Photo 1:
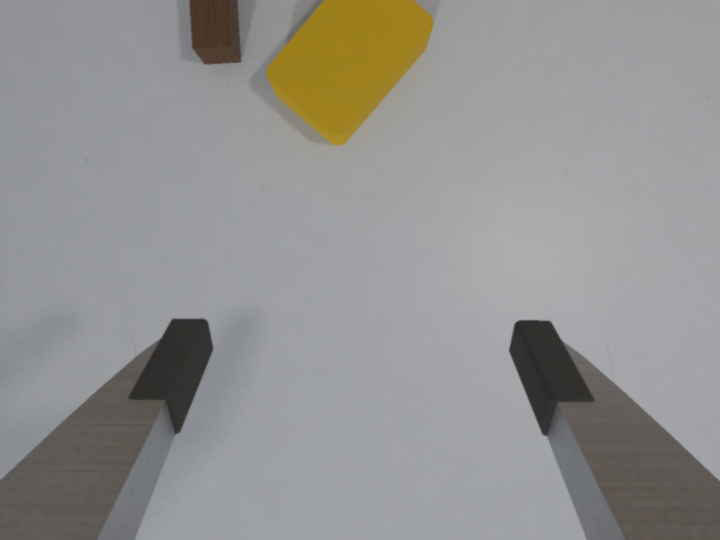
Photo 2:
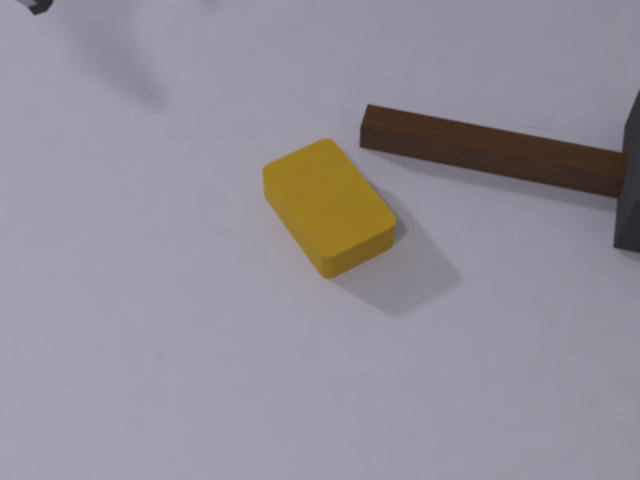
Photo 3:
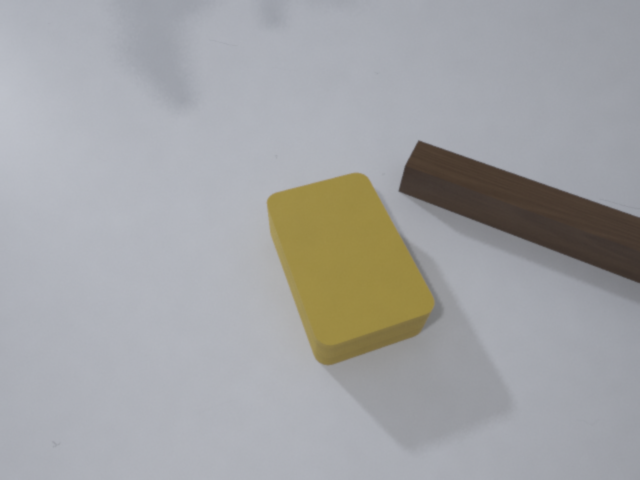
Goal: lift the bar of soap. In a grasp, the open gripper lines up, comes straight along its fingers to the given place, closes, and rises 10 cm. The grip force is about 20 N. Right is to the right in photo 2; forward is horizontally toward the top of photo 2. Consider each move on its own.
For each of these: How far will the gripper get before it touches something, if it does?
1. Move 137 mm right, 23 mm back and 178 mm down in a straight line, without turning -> About 196 mm
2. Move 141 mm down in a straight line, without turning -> All the way
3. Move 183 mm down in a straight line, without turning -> About 177 mm
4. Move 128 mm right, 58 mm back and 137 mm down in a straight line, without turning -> All the way
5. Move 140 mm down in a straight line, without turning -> All the way
